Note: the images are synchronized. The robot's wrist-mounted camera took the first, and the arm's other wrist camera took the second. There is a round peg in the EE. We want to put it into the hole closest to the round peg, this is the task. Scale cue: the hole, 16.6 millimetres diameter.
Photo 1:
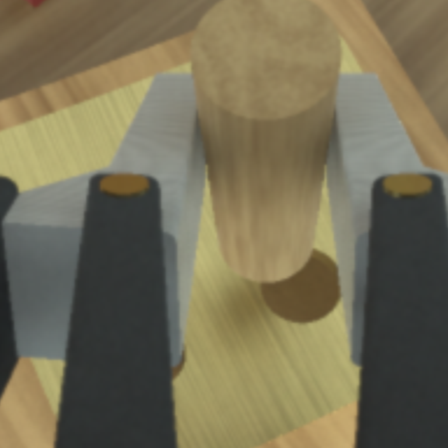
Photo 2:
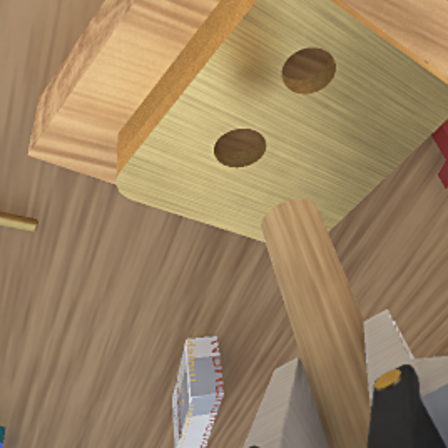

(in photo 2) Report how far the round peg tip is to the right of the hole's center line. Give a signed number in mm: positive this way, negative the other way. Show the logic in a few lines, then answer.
Leading end at (290, 219), hole at (240, 148)
Gap along the axis ≈ 33.9 mm
Pushed straight in, it lands at (268, 139)
Its miss has a component of 29.1 px to the right
Scale that way ≈ 3.19 px/mm
Offset = 29.1 / 3.19 = 9.1 mm
Answer: 9.1

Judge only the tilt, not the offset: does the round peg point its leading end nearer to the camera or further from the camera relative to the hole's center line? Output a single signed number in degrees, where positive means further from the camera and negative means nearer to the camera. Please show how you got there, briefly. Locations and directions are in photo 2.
If it were straight, the round peg would be seen about 51° from end-on
It's seen about 53° from end-on
Its back end leans 53 - 51 = 2° further from the camera, so its leading end points nearer to the camera
Answer: -2

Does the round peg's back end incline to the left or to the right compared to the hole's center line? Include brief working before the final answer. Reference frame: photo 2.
Leading end at (290, 219)
50 mm back along its center line: (354, 396)
If it were straight, that would be at (339, 399)
The difference has a component of 15.1 px to the right
At about 4.78 px/mm, that's 15.1 / 4.78 = 3.2 mm
Its back end leans asin(3.2 / 50) = 4° that way, so its leading end points to the left
Answer: Right
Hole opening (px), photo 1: (302, 284)
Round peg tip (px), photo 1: (266, 237)
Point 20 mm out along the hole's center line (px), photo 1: (311, 264)
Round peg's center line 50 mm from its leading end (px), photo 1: (266, 129)
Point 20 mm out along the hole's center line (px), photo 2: (250, 194)
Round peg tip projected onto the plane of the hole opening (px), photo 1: (256, 276)

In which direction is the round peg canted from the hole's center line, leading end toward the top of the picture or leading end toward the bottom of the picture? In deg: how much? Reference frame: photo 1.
Down, 2°

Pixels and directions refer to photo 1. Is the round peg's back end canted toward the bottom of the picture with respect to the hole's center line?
No
